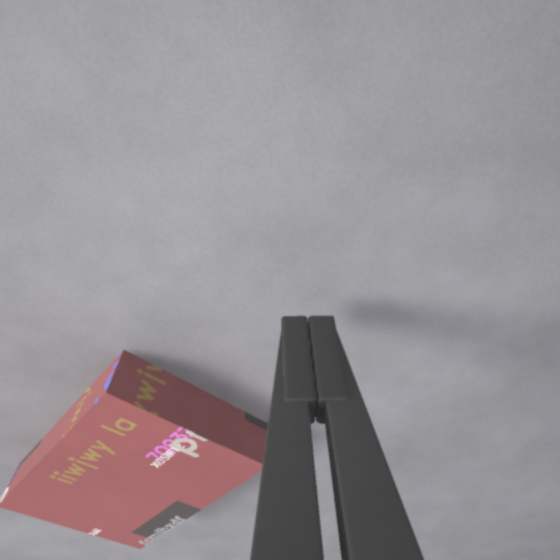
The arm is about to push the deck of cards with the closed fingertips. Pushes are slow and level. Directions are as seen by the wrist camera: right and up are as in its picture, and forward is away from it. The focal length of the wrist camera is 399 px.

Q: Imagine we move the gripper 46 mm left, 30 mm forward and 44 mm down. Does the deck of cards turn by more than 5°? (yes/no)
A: no

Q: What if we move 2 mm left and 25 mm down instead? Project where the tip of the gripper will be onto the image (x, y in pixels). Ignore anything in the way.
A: (302, 410)

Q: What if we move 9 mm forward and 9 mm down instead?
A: (305, 352)

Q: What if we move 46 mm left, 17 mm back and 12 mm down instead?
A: (134, 380)
